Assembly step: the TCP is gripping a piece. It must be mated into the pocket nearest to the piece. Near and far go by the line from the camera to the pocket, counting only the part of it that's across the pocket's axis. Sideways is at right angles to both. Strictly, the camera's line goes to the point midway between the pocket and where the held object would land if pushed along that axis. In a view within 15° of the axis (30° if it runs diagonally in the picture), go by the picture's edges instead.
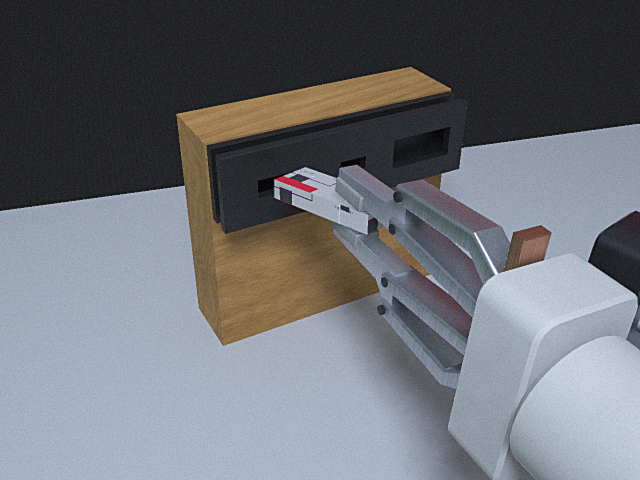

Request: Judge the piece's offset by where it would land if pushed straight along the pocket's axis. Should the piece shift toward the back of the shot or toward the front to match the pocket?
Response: Toward the back
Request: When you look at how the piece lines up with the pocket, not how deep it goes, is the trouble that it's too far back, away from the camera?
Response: No
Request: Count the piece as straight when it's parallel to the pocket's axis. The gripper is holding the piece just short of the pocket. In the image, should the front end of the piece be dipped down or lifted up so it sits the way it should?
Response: up
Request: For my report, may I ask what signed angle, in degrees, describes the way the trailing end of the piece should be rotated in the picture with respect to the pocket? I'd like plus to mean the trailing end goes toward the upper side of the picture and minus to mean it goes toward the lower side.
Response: -18°
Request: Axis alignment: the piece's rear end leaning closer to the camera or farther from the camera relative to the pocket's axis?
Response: Farther
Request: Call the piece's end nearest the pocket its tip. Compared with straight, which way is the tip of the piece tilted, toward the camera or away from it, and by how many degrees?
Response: Toward the camera, 10°
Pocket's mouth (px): (278, 184)
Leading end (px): (290, 182)
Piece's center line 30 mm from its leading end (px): (335, 199)
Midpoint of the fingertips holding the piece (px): (345, 200)
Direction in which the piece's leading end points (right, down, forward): [-0.75, -0.32, 0.58]
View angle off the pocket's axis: 38°
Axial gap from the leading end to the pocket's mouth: 18.3 mm
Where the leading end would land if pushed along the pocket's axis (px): (274, 167)
